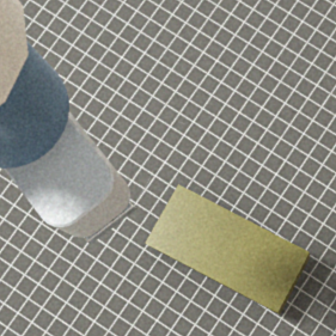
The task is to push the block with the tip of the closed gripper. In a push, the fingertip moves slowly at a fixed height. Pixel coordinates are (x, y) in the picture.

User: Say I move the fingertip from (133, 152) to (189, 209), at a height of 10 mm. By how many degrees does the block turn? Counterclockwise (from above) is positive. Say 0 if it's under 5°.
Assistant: 0
